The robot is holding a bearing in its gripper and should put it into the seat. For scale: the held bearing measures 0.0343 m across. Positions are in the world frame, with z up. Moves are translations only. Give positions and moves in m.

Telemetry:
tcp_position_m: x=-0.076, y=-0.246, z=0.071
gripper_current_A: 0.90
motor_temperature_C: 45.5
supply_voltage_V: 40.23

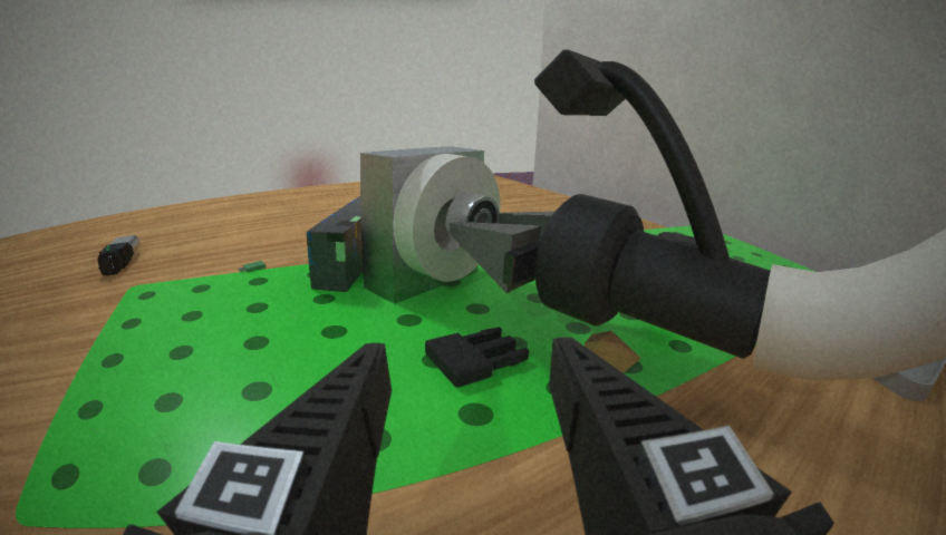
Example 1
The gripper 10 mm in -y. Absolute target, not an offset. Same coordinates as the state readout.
x=-0.076, y=-0.256, z=0.071

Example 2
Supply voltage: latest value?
40.23 V
